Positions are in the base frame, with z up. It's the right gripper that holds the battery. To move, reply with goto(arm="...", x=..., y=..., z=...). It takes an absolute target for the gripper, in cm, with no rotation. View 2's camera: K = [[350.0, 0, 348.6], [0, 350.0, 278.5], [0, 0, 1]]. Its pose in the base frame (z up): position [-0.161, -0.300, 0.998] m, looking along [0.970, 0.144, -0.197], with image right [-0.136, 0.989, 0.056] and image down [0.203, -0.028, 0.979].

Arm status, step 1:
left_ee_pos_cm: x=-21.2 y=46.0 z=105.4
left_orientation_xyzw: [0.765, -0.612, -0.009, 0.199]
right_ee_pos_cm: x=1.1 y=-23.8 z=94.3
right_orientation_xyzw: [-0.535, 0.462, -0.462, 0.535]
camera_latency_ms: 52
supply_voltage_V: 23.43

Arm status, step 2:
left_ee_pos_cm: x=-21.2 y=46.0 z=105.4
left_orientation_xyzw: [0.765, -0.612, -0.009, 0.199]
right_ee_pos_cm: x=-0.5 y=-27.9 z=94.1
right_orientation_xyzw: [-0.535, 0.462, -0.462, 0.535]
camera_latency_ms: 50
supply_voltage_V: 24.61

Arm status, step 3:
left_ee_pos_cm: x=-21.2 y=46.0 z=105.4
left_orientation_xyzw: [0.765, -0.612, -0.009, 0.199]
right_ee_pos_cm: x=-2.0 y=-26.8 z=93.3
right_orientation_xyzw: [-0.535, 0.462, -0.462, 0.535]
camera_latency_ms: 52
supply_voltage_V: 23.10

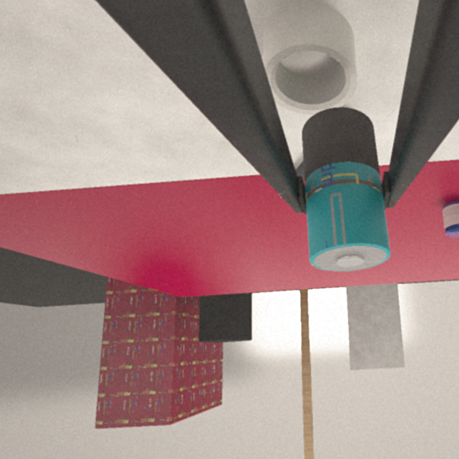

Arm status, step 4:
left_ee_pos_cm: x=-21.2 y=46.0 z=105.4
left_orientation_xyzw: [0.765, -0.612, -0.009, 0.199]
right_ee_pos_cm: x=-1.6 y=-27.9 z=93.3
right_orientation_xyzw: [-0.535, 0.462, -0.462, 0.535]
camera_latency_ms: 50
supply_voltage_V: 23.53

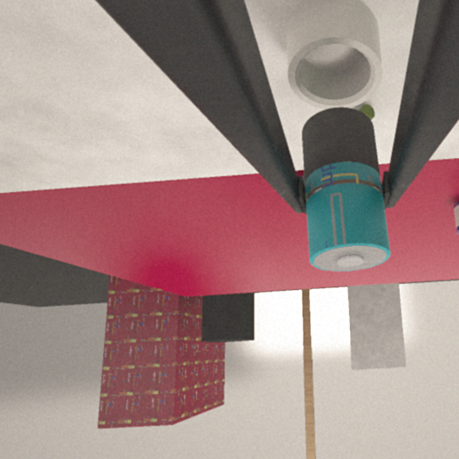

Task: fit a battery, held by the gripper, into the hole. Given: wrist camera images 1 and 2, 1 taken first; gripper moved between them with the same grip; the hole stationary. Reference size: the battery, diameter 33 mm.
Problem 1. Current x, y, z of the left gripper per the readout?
x=-21.2 y=46.0 z=105.4
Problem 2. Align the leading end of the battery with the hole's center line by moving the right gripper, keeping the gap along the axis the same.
goto(arm="right", x=-1.8, y=-27.9, z=93.3)
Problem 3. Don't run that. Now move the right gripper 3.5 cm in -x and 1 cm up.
goto(arm="right", x=-5.1, y=-27.9, z=94.3)
